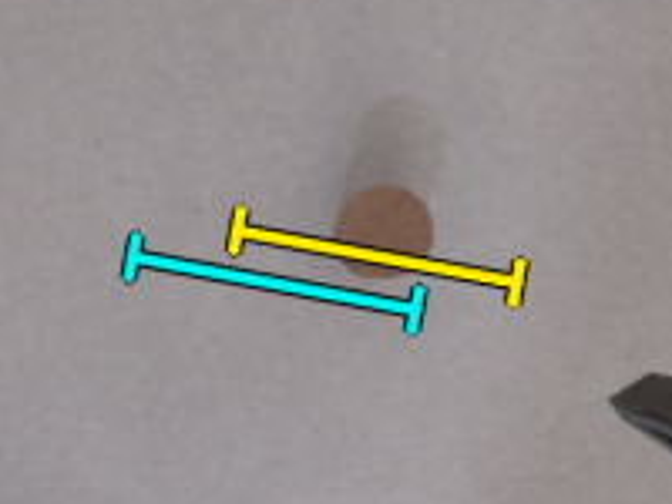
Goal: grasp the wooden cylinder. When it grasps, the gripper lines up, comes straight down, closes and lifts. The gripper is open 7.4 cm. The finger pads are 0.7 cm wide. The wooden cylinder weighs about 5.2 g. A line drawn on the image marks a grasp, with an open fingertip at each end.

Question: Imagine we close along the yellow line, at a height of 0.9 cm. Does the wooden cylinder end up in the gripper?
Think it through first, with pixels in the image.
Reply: Open fingertips: (237, 230) and (516, 282)
Way in: clear.
The fingers overlap it by 1.1 cm from their tips.
Width at the pads: 2.2 cm
Once gripped, the pads press on it about 10° from head-on.
Weight: about 5.2 g
Center of mass: (381, 234), 0.6 cm horizontally from the middle of where it's gripped
The pads can hold that.
Answer: Yes
